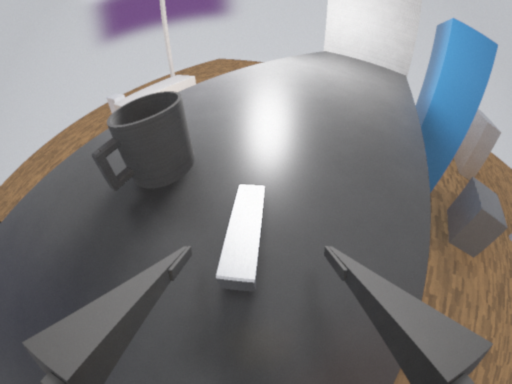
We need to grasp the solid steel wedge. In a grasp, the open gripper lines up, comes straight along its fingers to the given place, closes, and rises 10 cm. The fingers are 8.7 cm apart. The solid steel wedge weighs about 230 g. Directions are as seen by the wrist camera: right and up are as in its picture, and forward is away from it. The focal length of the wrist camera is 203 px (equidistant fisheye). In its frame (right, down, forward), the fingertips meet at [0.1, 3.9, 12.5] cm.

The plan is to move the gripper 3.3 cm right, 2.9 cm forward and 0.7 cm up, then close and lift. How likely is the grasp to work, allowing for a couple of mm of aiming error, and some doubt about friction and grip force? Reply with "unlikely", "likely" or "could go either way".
unlikely

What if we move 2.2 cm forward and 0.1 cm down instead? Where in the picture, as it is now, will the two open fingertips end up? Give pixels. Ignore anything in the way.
[200, 244] and [314, 244]

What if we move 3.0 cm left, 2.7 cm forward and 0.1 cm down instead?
[167, 239] and [275, 243]
